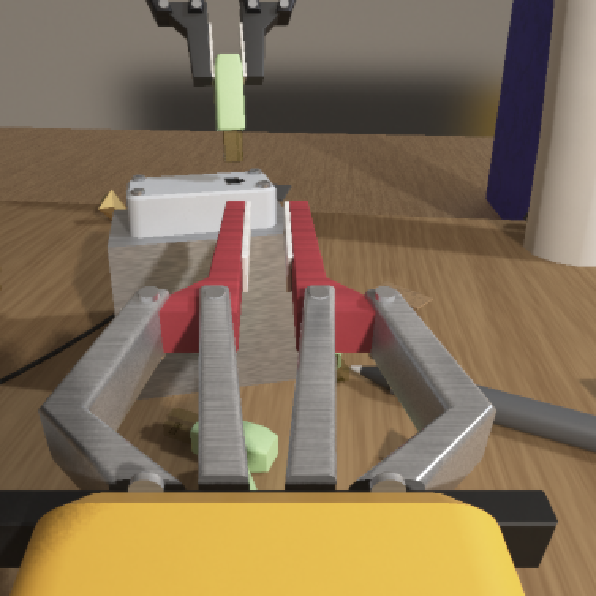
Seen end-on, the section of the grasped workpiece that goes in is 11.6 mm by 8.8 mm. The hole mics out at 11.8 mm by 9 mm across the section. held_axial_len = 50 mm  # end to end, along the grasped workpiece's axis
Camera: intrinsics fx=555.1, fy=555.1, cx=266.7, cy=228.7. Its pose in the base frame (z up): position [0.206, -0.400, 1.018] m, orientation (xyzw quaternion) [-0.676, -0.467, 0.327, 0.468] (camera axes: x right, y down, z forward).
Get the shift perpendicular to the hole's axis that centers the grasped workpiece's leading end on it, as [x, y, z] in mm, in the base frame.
[1.4, -0.2, 0.0]
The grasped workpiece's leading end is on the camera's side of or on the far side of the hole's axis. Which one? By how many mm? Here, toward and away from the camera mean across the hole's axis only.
Unclear from this view: somewhere between 4.0 mm to the camera's side and 8.0 mm to the far side. A closer look or another angle would help.
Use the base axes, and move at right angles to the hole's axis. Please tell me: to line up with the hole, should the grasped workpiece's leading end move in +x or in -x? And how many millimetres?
1.4 mm +x
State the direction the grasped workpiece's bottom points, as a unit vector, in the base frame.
[0.20, -0.04, -0.98]
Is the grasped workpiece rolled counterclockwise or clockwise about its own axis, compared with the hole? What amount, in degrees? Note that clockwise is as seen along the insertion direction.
Unclear from this view: somewhere between 17.0° clockwise and 14.0° counterclockwise. A closer look or another angle would help.
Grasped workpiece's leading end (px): (231, 161)
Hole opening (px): (232, 181)
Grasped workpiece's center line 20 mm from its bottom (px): (229, 119)
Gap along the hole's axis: 9.2 mm
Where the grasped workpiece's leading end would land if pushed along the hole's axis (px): (232, 180)
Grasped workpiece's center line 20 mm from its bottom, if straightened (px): (230, 120)
